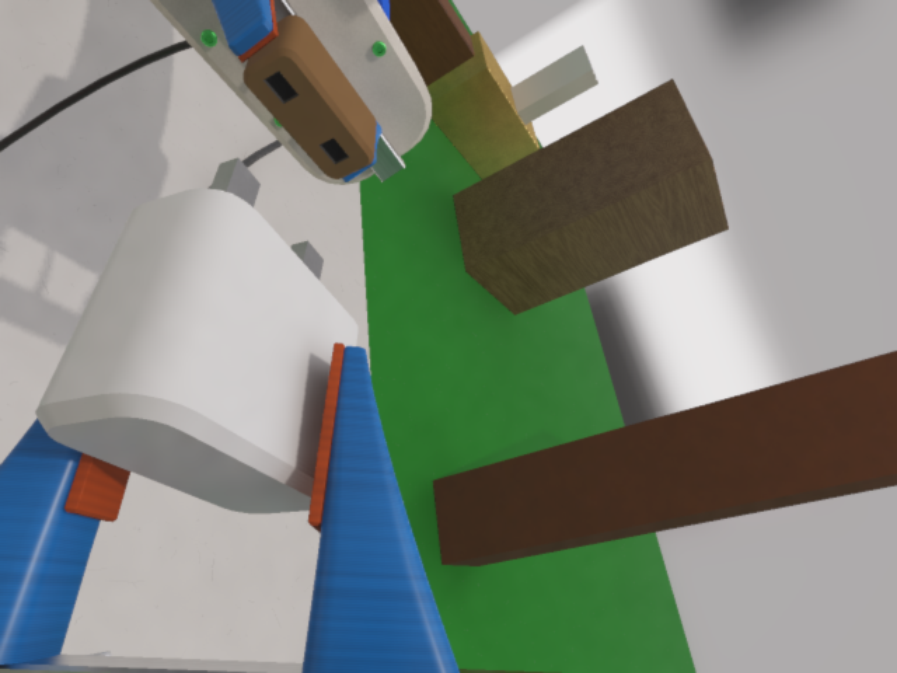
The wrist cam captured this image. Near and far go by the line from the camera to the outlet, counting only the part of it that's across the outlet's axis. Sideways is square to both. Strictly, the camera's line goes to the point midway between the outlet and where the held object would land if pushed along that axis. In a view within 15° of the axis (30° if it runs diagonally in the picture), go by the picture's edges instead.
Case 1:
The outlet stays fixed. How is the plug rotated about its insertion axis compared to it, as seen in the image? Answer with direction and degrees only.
clockwise 8 degrees

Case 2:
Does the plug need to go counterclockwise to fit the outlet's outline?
Yes

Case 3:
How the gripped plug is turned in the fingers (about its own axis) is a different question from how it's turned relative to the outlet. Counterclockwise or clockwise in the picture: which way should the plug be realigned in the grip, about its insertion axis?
clockwise

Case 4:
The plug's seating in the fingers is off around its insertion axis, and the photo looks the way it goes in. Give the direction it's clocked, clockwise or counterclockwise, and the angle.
counterclockwise, 26°

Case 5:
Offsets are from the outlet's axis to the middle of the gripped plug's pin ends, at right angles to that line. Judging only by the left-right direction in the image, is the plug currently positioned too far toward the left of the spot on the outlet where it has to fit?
Yes

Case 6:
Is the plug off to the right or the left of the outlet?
It's off to the left.

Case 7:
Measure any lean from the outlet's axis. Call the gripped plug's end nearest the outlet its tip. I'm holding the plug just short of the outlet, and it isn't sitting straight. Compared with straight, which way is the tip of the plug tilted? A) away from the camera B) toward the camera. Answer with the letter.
B

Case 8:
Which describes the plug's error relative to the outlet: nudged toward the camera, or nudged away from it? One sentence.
It's nudged toward the camera.

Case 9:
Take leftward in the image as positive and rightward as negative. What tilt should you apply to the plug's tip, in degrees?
2°

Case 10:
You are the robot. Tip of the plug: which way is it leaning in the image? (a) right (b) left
a
